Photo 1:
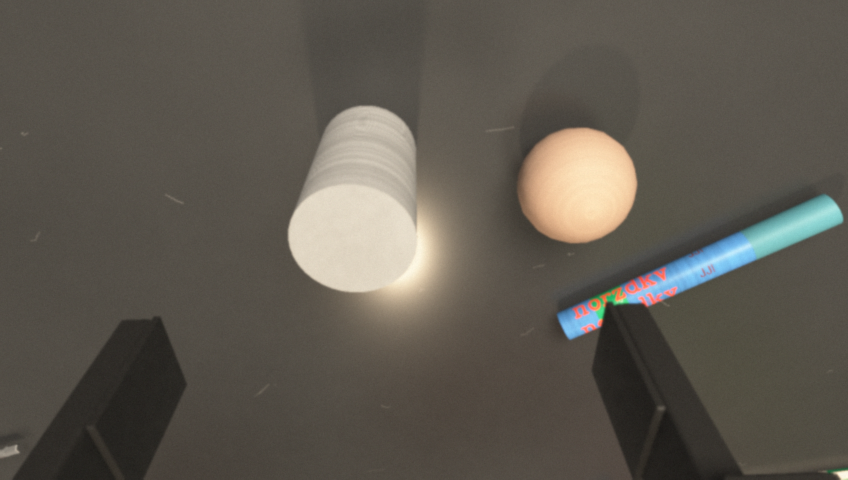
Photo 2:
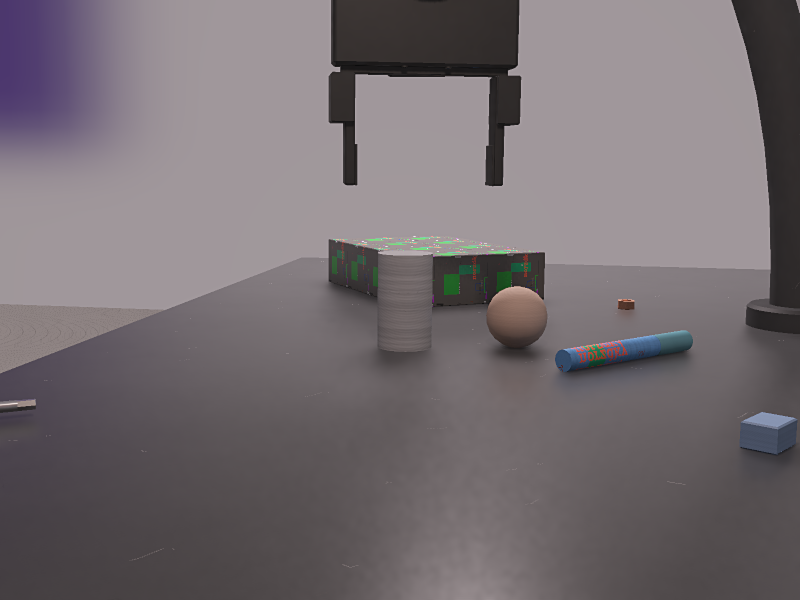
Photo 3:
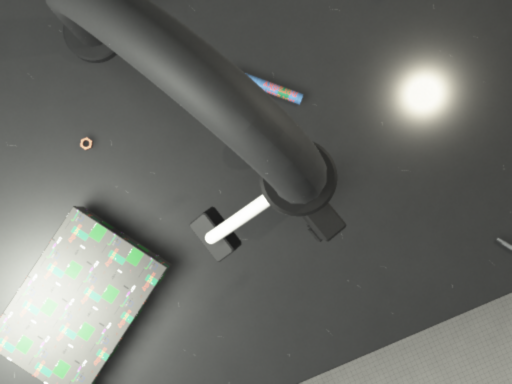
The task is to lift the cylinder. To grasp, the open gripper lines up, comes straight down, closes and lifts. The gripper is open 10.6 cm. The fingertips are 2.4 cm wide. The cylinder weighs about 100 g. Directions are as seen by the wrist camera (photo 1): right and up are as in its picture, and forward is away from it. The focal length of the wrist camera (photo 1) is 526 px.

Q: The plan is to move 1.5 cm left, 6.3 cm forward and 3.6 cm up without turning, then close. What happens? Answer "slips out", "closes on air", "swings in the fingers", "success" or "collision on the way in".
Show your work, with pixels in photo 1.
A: Open fingertips: [215, 218] and [501, 209]
Their height above the table: 5.6 cm
Way in: clear.
The fingers overlap it by 1.9 cm from their tips.
Width at the pads: 4.3 cm
Once gripped, the pads press on it head-on.
Weight: about 100 g
Center of mass: [362, 190], 0.0 cm horizontally from the middle of where it's gripped
The pads can hold that.
Answer: success
